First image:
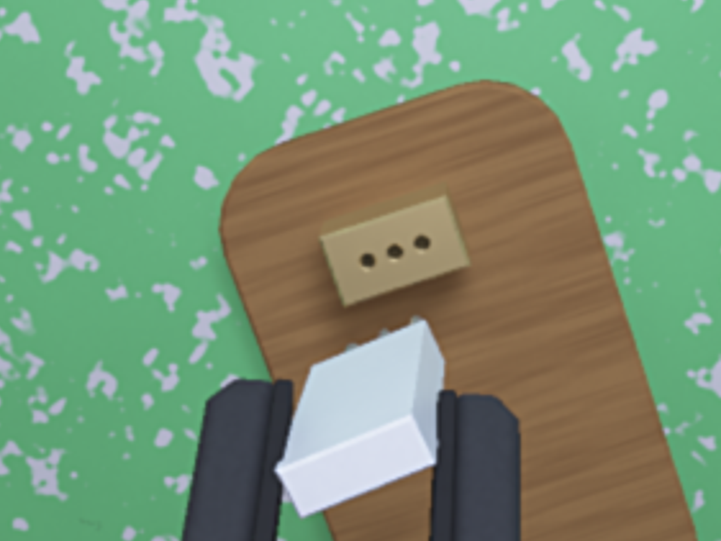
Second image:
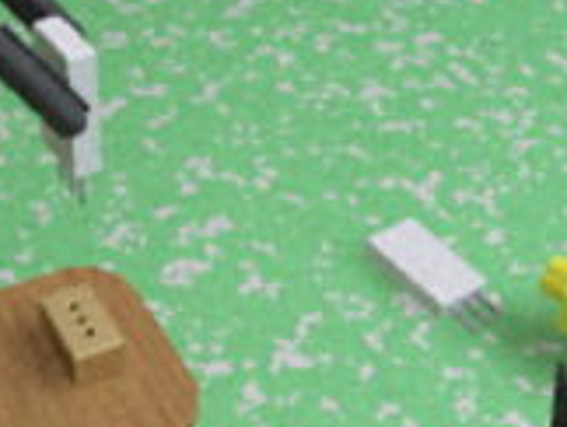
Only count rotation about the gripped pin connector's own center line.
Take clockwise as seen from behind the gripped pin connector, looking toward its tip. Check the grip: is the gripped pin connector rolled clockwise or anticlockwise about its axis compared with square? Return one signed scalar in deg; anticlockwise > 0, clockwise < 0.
+28.8
